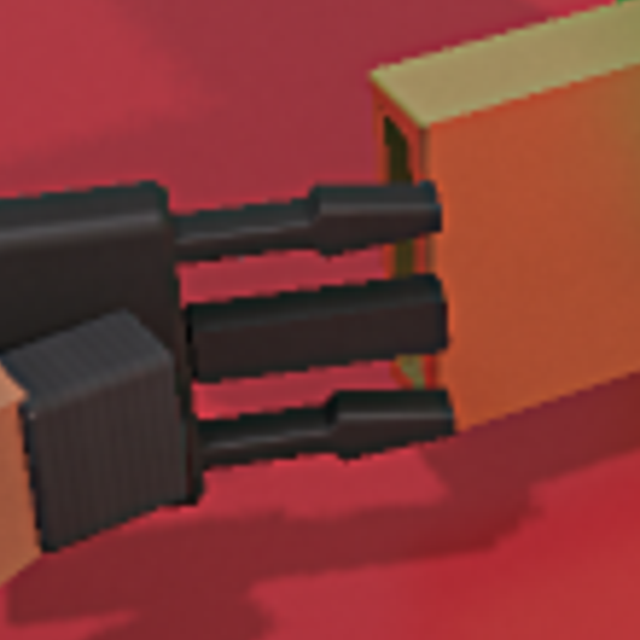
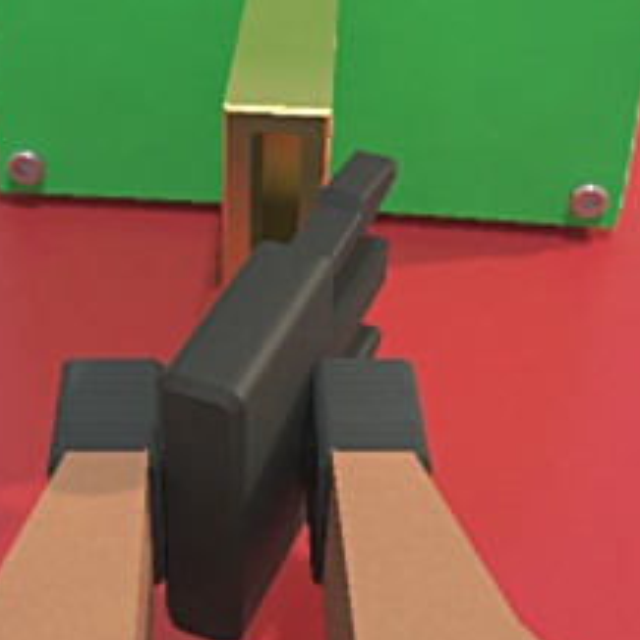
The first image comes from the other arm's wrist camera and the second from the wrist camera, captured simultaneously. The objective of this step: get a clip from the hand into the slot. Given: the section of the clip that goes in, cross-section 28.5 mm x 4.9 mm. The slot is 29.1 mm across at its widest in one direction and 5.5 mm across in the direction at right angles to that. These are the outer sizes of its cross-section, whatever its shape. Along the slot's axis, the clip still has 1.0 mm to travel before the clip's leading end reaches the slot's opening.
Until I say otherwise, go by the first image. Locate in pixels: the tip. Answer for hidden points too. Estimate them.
[445, 311]
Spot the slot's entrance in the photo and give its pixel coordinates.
[404, 258]
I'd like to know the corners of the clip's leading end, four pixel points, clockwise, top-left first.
[433, 179], [442, 207], [456, 438], [448, 408]
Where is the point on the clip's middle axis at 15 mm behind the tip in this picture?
[282, 332]
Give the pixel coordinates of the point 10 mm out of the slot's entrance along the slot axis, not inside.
[308, 287]
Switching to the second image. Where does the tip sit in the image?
[368, 252]
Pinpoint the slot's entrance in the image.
[273, 245]
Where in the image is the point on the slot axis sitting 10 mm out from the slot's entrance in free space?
[266, 297]
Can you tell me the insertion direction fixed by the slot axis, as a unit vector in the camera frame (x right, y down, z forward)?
[0.10, -0.62, 0.77]
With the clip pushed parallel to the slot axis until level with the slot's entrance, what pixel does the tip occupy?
[368, 247]
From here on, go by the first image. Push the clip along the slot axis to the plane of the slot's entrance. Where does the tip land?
[455, 308]
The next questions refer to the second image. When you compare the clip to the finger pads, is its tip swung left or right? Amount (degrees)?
24 degrees right
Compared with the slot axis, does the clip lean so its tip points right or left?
right
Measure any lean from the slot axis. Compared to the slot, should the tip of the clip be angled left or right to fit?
Left.
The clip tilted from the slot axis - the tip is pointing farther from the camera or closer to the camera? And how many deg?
1 degree closer
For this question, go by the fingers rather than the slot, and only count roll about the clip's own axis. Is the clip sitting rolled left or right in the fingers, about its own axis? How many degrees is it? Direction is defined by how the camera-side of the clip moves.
0 degrees
